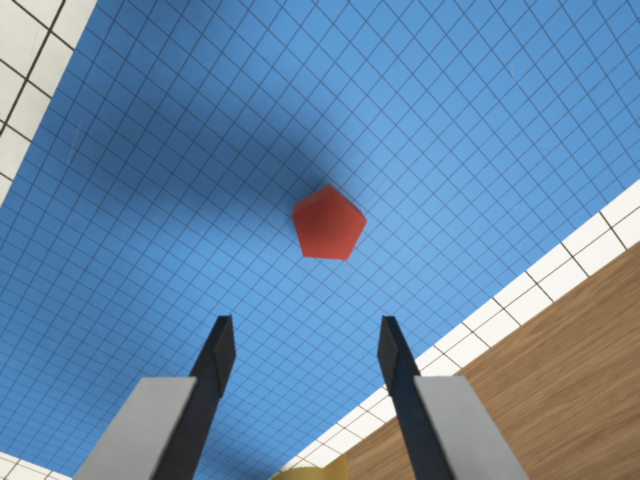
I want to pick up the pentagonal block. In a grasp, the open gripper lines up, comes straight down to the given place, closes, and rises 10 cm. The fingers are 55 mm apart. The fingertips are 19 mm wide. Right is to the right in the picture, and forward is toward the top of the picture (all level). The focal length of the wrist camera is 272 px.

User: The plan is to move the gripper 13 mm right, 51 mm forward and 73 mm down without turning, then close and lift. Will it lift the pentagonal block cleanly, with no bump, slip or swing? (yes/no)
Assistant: no

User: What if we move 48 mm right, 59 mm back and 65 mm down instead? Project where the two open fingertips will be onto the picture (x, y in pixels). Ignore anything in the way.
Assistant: (340, 337) and (419, 337)

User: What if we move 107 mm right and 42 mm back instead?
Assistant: (488, 405) and (607, 404)
